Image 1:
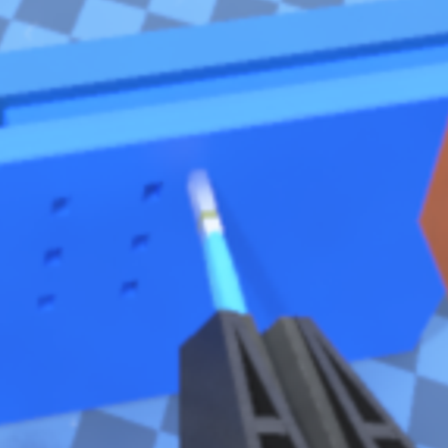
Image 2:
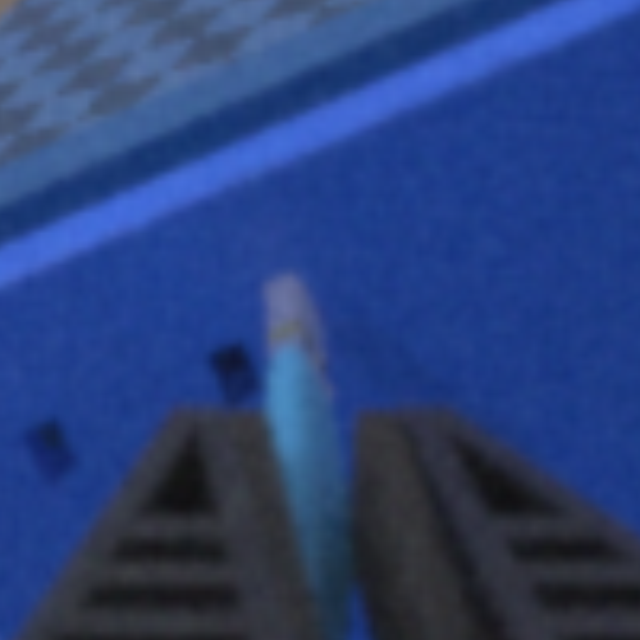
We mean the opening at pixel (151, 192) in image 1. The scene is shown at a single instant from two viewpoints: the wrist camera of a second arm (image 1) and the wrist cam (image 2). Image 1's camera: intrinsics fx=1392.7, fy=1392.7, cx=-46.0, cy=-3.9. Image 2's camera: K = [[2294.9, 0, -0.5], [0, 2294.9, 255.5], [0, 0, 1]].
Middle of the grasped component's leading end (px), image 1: (196, 177)
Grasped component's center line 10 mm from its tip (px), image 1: (213, 243)
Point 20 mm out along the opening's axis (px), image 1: (199, 324)
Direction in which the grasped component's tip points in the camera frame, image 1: [-0.10, -0.75, 0.65]
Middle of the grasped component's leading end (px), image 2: (294, 301)
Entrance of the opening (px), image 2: (236, 376)
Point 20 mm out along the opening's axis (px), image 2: (271, 537)
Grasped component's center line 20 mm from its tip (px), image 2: (306, 477)
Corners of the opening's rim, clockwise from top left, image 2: (204, 356), (240, 340), (267, 396), (231, 411)
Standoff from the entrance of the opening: 1.1 mm
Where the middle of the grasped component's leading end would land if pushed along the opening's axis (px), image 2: (292, 294)
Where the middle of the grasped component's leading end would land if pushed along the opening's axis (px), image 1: (193, 170)
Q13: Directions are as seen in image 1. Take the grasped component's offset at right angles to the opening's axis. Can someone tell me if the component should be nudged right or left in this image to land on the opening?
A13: It should be nudged left.
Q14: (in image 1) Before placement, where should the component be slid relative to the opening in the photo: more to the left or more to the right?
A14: It should be slid more to the left.
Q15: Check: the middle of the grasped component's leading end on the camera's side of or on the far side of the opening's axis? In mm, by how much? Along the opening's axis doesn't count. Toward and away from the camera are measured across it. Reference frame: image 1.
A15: Camera's side, 1.6 mm
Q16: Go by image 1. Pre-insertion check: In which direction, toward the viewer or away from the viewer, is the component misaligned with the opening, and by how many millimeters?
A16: Toward the viewer, 1.6 mm
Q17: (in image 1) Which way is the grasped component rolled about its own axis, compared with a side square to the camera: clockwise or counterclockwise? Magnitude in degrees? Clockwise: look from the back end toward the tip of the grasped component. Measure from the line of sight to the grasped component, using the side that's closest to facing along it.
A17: Unclear from this view: somewhere between 22 degrees clockwise and 28 degrees counterclockwise. A closer look or another angle would help.
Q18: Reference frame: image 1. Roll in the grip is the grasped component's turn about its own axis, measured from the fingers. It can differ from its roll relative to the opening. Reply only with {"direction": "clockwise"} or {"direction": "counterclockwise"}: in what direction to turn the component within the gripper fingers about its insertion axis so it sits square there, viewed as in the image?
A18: {"direction": "clockwise"}
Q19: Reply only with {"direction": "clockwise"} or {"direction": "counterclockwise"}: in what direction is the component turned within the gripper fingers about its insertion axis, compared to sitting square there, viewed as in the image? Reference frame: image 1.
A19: {"direction": "counterclockwise"}
